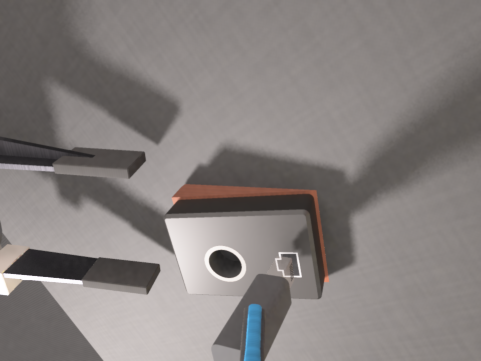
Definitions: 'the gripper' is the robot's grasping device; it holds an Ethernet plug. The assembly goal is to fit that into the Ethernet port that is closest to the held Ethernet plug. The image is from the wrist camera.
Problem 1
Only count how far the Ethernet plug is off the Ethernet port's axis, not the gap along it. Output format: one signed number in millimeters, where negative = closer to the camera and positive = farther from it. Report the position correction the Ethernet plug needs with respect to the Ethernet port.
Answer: 3.4

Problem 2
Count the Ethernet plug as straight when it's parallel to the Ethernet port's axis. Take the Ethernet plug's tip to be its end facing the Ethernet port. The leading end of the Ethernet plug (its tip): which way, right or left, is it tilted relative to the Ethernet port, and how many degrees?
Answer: Right, 8°

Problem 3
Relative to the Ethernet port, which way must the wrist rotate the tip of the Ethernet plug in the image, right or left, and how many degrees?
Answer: Left, 8 degrees

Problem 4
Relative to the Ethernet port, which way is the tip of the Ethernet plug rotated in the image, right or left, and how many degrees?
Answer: Right, 8 degrees

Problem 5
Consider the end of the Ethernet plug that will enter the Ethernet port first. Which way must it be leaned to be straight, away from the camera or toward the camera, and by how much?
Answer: Away from the camera, 2°

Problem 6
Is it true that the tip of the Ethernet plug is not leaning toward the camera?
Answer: No

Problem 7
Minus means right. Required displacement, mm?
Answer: -1.4 mm

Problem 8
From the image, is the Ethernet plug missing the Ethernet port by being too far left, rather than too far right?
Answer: Yes

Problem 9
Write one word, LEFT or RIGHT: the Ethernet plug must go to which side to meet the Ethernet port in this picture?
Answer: RIGHT
